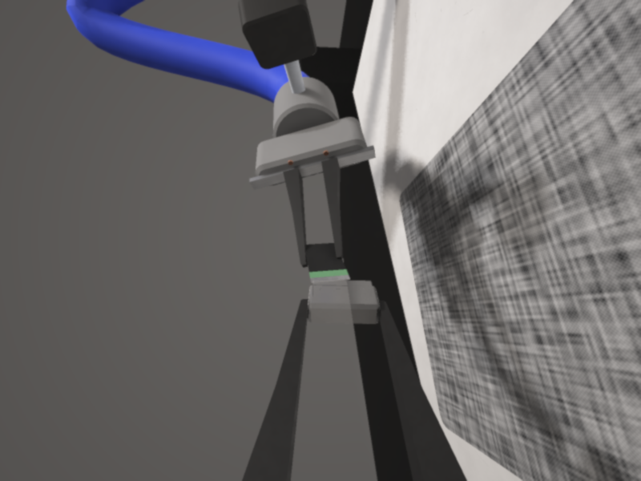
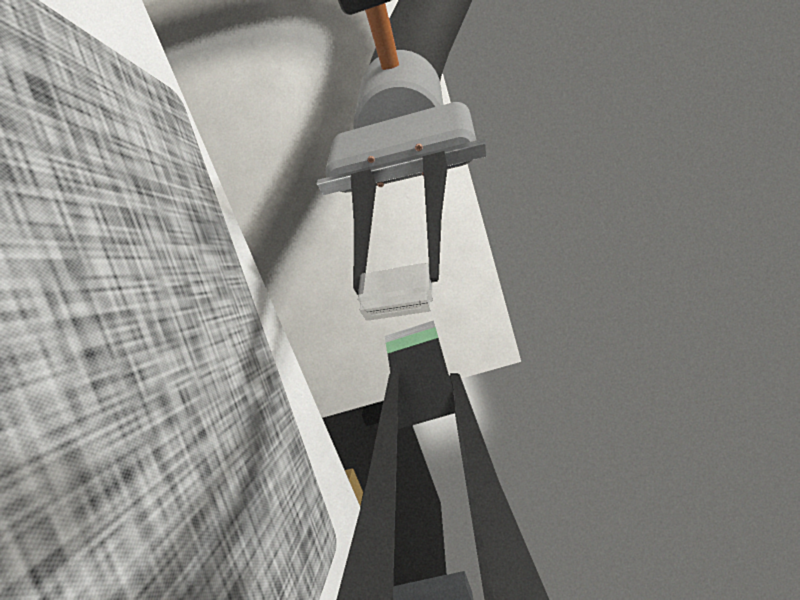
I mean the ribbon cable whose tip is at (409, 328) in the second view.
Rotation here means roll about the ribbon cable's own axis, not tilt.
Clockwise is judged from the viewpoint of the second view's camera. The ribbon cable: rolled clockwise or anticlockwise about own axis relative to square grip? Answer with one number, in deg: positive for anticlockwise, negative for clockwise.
17
